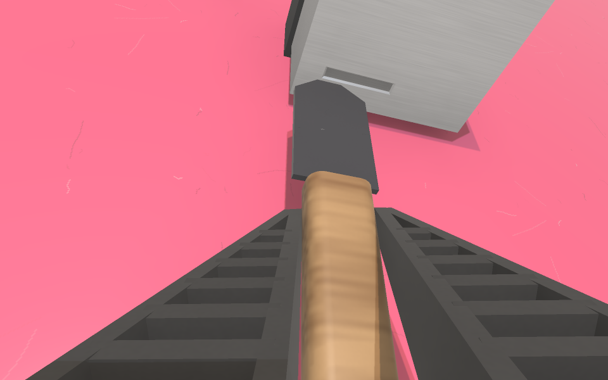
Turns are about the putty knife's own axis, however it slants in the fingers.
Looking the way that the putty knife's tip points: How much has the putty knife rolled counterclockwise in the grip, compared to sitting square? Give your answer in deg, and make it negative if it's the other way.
-17
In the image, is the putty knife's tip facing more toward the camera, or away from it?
Away
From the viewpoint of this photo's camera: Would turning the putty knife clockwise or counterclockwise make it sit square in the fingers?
Counterclockwise
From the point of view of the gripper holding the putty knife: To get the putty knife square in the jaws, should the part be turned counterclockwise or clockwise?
Counterclockwise
